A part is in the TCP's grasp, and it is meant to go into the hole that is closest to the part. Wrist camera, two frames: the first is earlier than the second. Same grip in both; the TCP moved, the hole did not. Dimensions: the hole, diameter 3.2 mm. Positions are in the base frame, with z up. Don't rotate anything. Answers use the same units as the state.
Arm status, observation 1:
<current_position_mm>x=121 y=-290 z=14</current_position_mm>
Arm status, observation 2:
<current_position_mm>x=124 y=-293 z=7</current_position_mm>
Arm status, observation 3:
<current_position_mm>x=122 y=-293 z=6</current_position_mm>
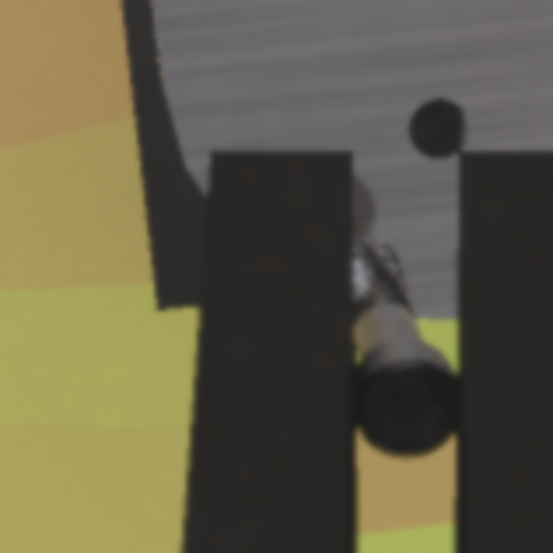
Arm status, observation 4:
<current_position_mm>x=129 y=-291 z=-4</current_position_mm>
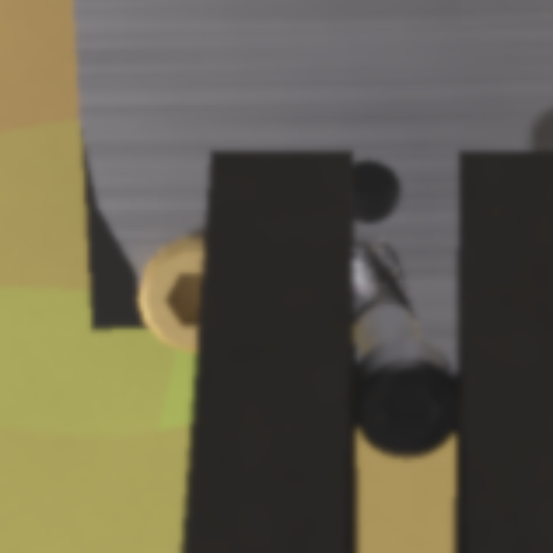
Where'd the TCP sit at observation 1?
x=121 y=-290 z=14
